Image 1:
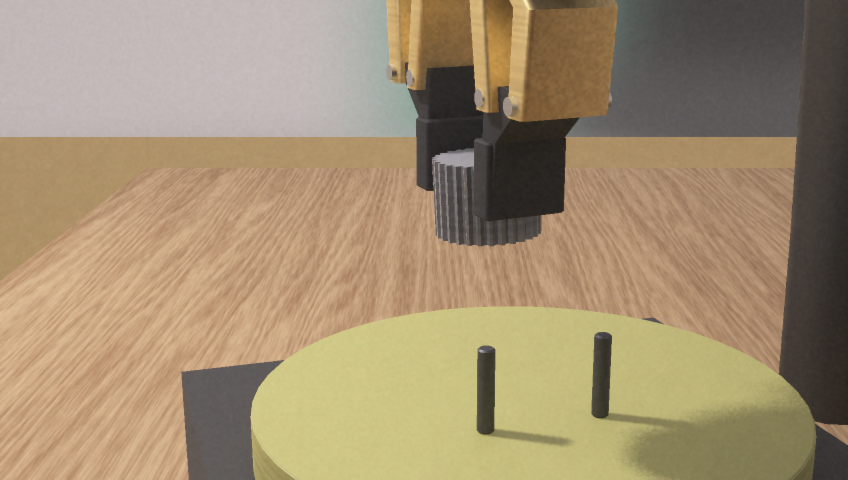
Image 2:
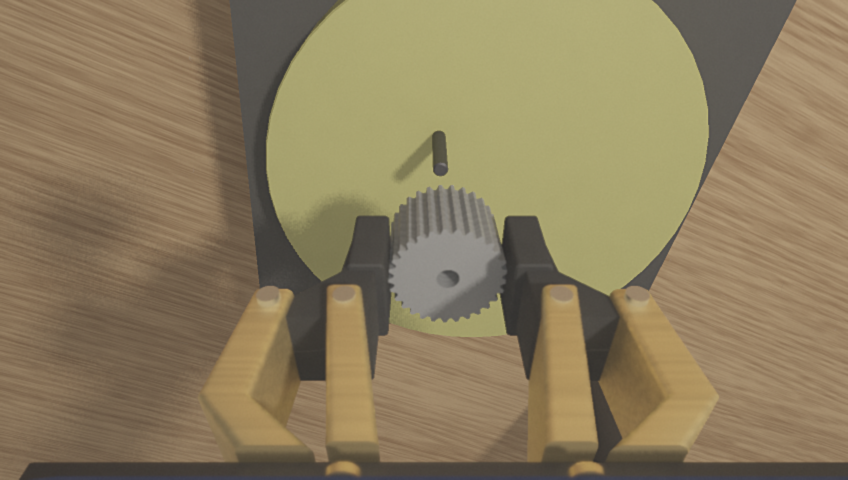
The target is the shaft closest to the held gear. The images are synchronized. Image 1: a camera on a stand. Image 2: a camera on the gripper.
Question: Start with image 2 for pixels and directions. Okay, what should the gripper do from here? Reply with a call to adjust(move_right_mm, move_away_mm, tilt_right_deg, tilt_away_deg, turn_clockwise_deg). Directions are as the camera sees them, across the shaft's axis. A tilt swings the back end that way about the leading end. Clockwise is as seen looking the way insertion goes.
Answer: adjust(0.2, -0.1, -2, 2, 0)
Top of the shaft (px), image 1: (486, 348)
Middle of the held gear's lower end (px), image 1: (488, 232)
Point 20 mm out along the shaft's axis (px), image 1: (487, 280)
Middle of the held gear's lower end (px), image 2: (443, 230)
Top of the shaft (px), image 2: (440, 170)
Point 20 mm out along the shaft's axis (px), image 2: (442, 203)
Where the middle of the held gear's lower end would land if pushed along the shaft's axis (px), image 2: (440, 170)
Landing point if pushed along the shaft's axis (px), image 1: (487, 348)
